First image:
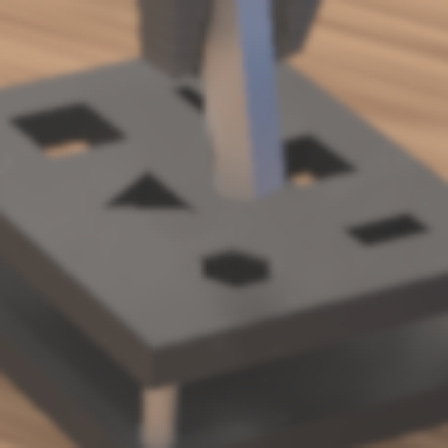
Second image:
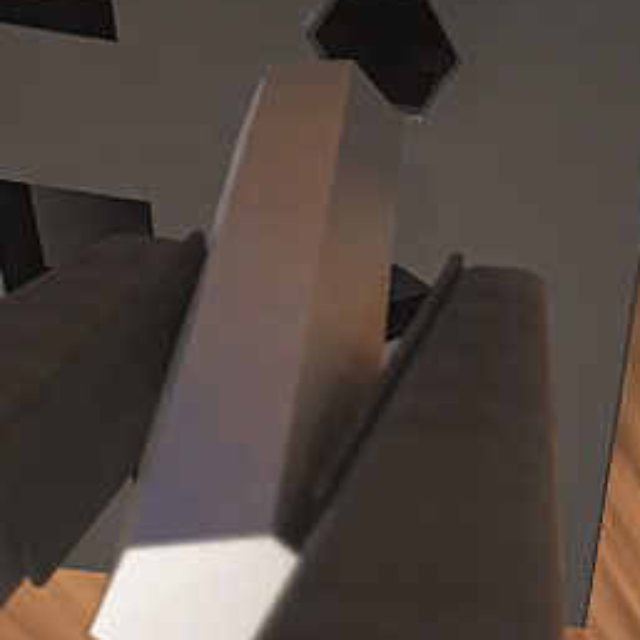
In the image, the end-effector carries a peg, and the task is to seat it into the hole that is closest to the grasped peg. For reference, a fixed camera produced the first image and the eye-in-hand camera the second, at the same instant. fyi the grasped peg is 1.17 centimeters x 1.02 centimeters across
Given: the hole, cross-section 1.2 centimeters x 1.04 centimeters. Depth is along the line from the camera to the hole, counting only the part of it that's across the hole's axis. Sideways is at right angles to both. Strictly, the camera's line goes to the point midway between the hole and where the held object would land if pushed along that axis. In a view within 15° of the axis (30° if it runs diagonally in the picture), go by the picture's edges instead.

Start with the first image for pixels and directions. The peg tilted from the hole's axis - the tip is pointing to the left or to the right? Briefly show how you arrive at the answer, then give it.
Tip at x=248, y=181
30 mm back along its center line: x=232, y=9
If it were straight, that would be at x=262, y=2
The difference has a component of 29.4 px to the left
At about 6.72 px/mm, that's 29.4 / 6.72 = 4.4 mm
Its back end leans asin(4.4 / 30) = 8° that way, so its tip points to the right
=> right
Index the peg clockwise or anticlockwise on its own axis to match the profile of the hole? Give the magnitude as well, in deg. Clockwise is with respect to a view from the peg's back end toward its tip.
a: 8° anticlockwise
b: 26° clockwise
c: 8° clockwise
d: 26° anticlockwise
c
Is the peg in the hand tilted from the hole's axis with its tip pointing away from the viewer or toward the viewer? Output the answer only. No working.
away
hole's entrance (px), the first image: x=235, y=267
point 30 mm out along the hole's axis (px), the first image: x=248, y=94
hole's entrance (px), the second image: x=385, y=48
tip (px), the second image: x=324, y=124
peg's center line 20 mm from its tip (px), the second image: x=294, y=277
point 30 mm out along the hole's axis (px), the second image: x=280, y=230
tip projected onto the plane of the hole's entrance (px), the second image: x=371, y=45
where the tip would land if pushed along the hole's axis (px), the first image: x=241, y=266
